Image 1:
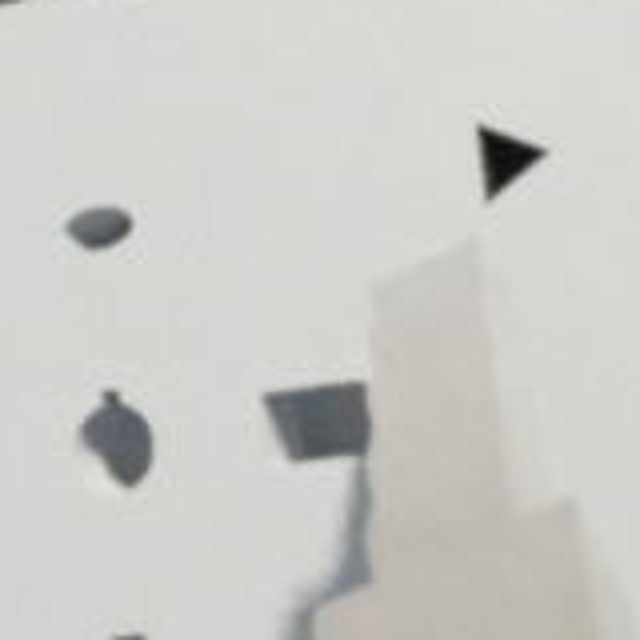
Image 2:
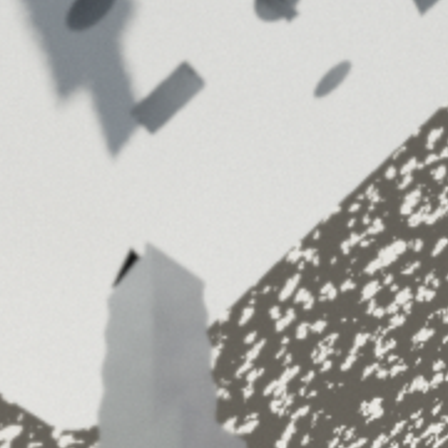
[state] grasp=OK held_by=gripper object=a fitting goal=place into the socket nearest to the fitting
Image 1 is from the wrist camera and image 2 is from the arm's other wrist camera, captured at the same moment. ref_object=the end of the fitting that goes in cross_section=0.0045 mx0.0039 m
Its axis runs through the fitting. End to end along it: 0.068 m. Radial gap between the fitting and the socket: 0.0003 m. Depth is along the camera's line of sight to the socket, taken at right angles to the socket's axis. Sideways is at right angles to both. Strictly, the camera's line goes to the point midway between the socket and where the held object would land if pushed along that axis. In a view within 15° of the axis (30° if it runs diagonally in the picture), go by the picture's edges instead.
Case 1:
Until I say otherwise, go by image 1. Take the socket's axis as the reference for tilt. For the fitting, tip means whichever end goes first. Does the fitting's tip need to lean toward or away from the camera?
It needs to lean toward the camera.
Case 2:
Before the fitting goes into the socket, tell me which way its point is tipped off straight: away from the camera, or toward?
Away
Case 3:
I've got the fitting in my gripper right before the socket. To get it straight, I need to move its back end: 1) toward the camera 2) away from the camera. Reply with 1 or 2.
2
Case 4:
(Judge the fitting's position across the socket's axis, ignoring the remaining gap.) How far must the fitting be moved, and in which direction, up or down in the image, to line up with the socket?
7.6 mm up
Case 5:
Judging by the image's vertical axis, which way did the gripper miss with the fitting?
Down
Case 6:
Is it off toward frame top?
No
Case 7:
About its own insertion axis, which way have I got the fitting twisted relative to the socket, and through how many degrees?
Counterclockwise, through 15 degrees.
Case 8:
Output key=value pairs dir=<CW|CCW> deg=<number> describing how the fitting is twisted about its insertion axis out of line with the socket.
dir=CCW deg=15
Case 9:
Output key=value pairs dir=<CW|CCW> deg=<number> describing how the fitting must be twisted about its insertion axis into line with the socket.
dir=CW deg=15
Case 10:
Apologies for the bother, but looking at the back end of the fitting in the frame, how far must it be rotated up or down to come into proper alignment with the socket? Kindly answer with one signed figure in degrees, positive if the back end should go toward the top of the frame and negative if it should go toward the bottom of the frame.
+20°
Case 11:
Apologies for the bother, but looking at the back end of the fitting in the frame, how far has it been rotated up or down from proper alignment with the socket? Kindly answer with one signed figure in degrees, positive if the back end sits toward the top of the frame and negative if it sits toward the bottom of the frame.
-20°
